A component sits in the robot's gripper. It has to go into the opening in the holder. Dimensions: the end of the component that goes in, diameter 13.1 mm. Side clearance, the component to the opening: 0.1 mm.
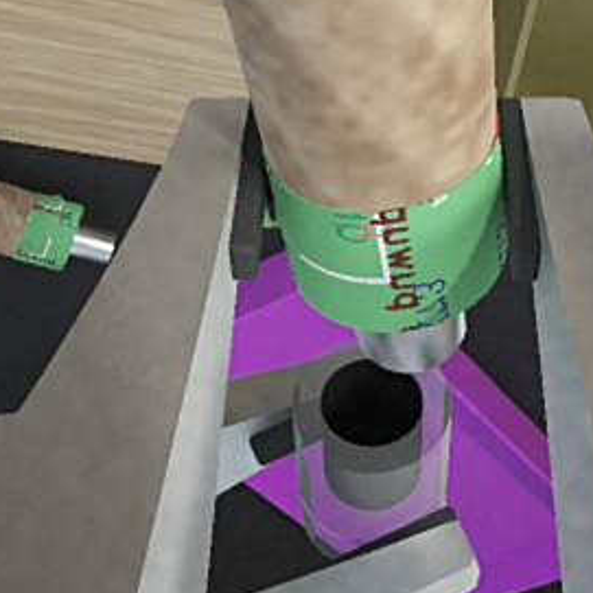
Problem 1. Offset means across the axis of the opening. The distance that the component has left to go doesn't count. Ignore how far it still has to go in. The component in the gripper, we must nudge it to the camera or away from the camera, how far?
Away from the camera, 1.4 mm.
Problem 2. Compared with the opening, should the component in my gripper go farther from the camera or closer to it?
It should go farther from the camera.
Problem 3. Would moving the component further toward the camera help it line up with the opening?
No
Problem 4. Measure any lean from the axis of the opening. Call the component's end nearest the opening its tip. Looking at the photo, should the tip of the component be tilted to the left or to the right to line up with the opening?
To the left.
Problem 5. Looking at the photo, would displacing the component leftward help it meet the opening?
Yes
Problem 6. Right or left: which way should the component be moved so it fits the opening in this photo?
left
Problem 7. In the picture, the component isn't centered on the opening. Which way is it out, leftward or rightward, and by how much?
Rightward, 4.8 mm
